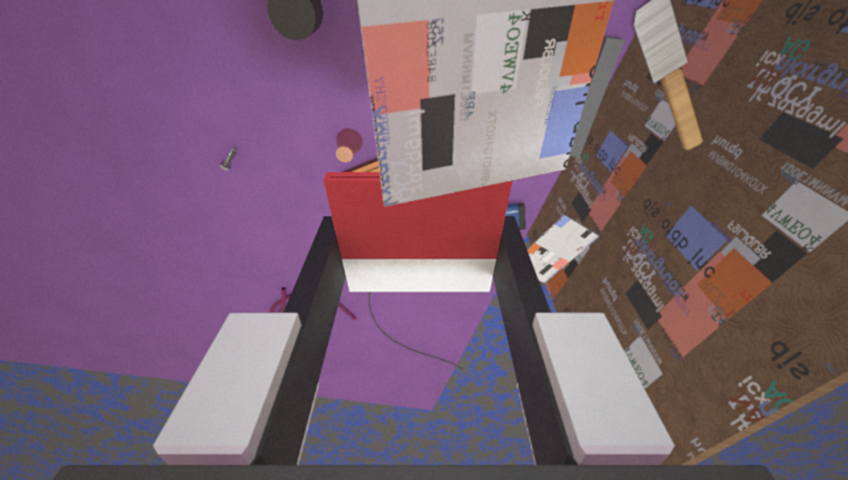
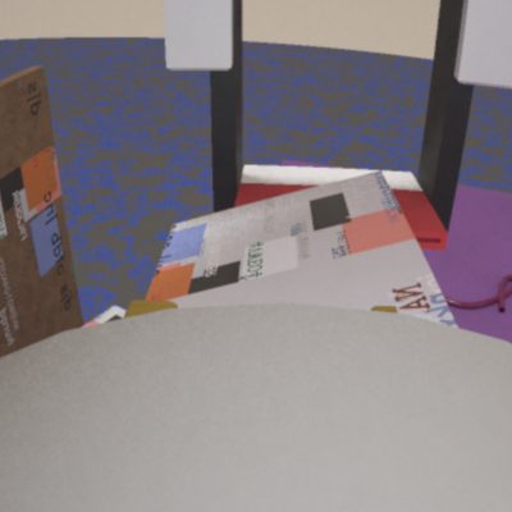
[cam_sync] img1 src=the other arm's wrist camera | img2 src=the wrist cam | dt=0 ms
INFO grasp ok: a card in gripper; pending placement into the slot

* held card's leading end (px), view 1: [479, 186]
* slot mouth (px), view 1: [418, 176]
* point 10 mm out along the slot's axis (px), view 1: [417, 147]
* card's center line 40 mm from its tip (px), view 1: [495, 22]
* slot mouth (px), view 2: [340, 236]
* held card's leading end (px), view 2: [275, 198]
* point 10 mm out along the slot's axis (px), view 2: [342, 252]
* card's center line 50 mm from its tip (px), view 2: [276, 296]
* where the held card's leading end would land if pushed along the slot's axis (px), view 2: [276, 192]
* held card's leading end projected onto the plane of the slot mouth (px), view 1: [477, 199]
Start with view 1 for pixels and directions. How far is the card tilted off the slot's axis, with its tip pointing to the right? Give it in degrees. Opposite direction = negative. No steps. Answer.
1
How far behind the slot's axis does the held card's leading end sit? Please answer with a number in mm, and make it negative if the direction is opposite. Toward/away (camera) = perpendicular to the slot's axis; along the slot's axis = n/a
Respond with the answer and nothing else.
-10
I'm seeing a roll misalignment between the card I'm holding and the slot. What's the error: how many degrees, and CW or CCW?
17° CCW
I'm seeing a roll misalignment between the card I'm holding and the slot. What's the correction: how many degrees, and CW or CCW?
17° CW
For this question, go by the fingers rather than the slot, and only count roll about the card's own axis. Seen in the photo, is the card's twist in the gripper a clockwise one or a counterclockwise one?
It's a counterclockwise twist.
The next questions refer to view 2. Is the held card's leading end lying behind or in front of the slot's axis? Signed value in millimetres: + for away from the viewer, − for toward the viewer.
-14
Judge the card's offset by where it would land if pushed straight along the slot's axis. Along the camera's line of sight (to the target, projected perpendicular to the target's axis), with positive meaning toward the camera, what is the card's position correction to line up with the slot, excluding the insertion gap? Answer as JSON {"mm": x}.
{"mm": -14}
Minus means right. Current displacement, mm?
16 mm
